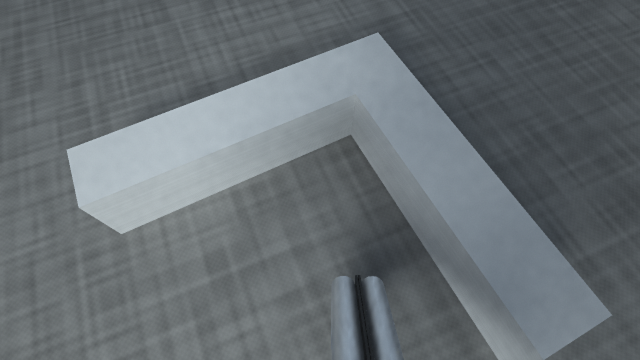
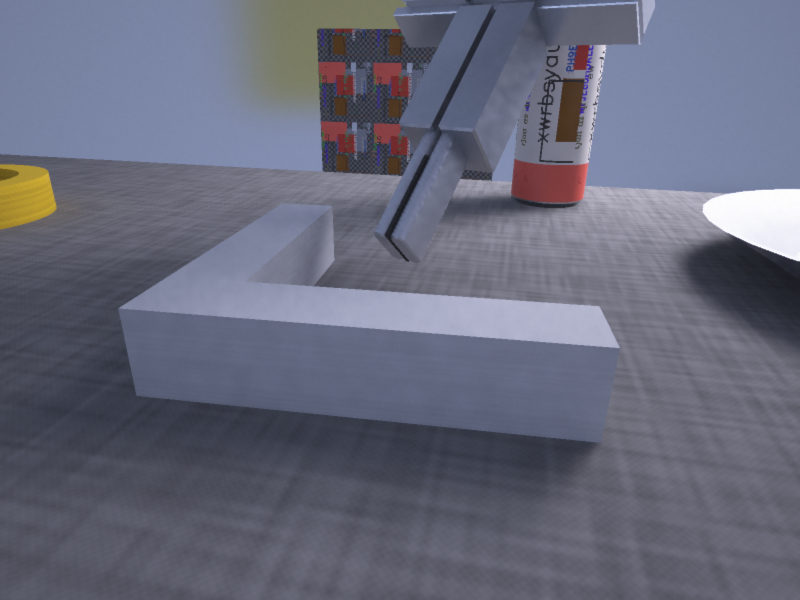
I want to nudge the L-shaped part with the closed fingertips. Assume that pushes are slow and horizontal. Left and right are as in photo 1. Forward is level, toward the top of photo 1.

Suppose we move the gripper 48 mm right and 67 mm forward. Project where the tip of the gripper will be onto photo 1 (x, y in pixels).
(469, 128)

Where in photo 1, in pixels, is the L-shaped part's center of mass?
(335, 160)

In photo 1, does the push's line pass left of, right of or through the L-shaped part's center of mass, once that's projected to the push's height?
Right of it

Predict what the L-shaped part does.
It slides, and turns counterclockwise by about 30° (seen from above).

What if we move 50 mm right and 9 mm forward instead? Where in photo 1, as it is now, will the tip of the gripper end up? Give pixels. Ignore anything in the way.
(508, 276)
